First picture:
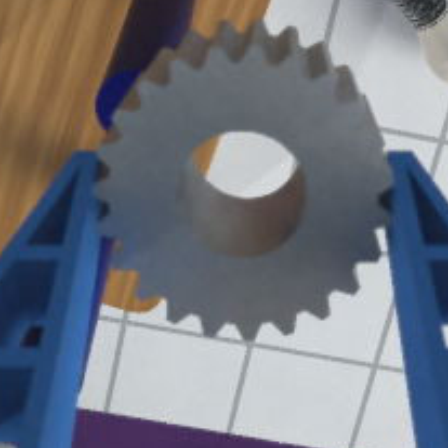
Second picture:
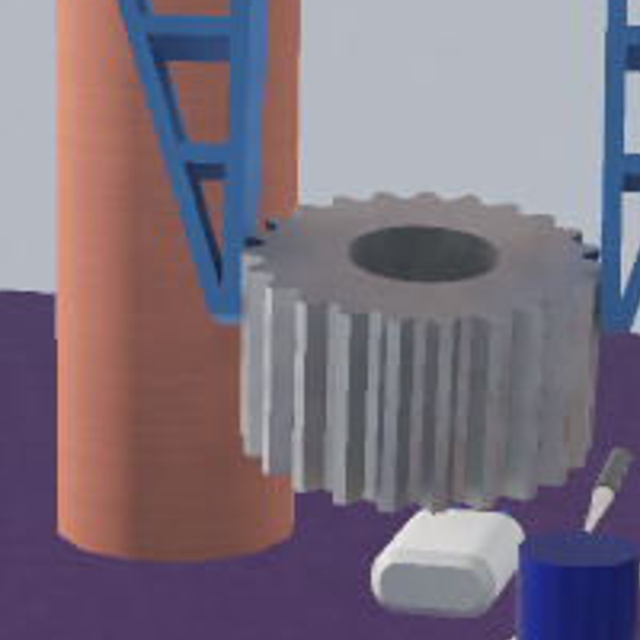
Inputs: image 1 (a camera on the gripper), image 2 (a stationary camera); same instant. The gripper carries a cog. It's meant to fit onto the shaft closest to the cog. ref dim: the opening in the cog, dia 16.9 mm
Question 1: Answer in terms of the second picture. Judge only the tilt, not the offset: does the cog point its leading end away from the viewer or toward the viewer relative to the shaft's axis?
away

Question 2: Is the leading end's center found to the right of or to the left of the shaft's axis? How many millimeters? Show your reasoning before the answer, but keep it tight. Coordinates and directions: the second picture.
Leading end at (416, 433), shaft at (579, 548)
Gap along the axis ≈ 13.0 mm
Pushed straight on, it lands at (414, 544)
Its miss has a component of 164.5 px to the left
Scale that way ≈ 8.84 px/mm
Offset = 164.5 / 8.84 = 18.6 mm
=> left, 18.6 mm
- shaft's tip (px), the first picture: (136, 107)
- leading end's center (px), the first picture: (247, 144)
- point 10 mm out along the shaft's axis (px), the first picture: (128, 136)
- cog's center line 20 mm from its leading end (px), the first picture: (242, 190)
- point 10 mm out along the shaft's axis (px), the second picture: (581, 463)
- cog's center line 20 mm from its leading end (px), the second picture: (423, 268)
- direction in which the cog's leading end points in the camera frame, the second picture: [-0.05, 0.93, 0.36]
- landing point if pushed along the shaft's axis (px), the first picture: (247, 107)

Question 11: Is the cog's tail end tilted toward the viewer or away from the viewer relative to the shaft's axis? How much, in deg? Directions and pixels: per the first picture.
toward, 11°

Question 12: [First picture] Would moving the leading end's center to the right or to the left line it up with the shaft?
left

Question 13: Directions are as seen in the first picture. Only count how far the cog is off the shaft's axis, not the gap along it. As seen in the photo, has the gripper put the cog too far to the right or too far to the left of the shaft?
It has put it too far to the right.

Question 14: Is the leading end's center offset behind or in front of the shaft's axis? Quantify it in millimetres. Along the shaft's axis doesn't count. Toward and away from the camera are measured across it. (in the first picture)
in front, 2.6 mm

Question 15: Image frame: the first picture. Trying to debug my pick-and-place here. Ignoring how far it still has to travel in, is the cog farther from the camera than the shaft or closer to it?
Closer
